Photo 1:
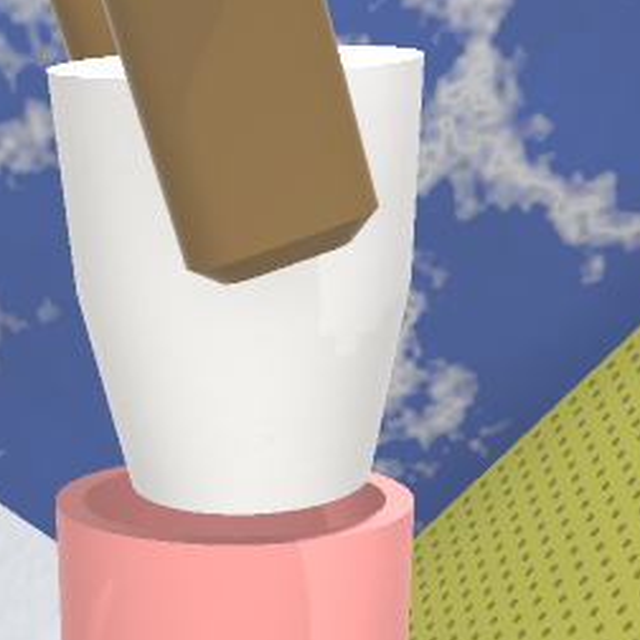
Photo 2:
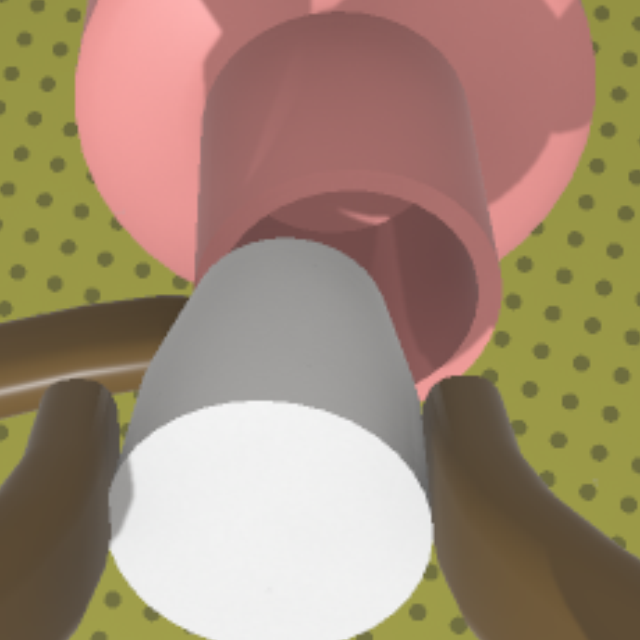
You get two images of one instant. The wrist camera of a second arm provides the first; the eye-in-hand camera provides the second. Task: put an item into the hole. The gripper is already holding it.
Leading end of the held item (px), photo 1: (250, 474)
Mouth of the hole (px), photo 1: (234, 496)
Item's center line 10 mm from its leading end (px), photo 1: (246, 371)
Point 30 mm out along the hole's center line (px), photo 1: (234, 182)
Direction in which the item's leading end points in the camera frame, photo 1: [0.04, 0.89, 0.45]
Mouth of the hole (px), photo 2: (346, 301)
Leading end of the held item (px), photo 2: (288, 322)
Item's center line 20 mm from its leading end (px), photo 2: (277, 428)
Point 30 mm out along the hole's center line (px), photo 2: (358, 473)
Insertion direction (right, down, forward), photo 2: [0.03, -0.62, 0.78]
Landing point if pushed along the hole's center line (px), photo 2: (287, 303)
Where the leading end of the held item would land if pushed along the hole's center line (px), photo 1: (250, 513)
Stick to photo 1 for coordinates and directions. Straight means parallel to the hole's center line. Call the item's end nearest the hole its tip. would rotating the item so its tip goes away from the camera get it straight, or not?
no
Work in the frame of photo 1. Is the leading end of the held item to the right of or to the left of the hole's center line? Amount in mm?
Right, 1.6 mm
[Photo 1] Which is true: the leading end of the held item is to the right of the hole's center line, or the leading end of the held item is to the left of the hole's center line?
Right
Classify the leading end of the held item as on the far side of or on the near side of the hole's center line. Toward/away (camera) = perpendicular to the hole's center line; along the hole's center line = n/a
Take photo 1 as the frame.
Near side
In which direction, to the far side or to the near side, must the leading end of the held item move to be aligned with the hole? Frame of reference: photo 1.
Far side
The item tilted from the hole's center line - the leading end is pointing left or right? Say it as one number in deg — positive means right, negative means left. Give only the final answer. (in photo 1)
2.4
